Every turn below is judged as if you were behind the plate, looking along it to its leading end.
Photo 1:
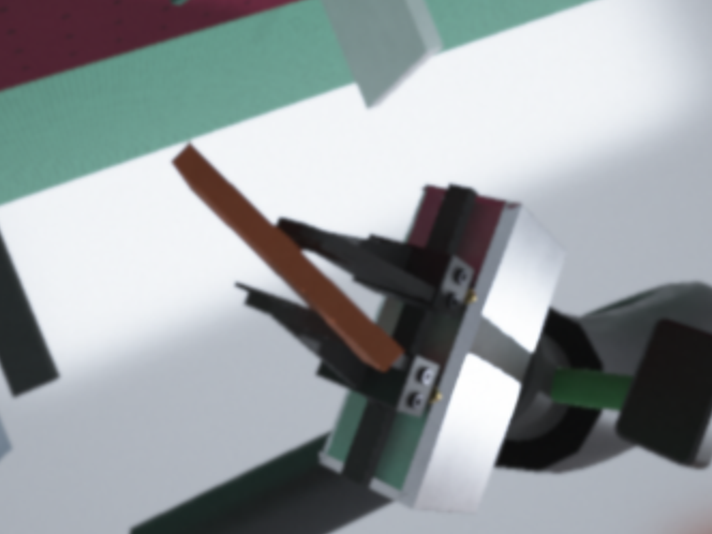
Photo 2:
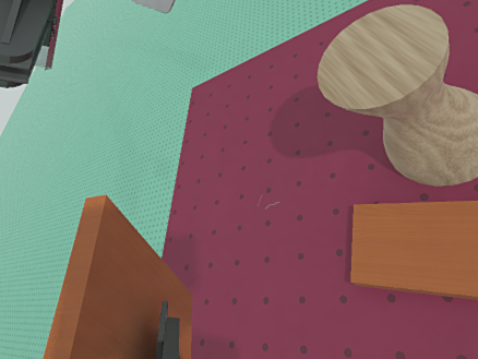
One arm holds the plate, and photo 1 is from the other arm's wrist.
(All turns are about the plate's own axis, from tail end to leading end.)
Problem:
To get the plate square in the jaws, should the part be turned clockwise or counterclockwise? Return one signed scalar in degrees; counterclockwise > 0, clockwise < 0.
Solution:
-23

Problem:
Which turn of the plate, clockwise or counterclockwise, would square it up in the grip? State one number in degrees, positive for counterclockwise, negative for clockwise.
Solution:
-23

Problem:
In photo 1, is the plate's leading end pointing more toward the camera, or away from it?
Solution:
toward
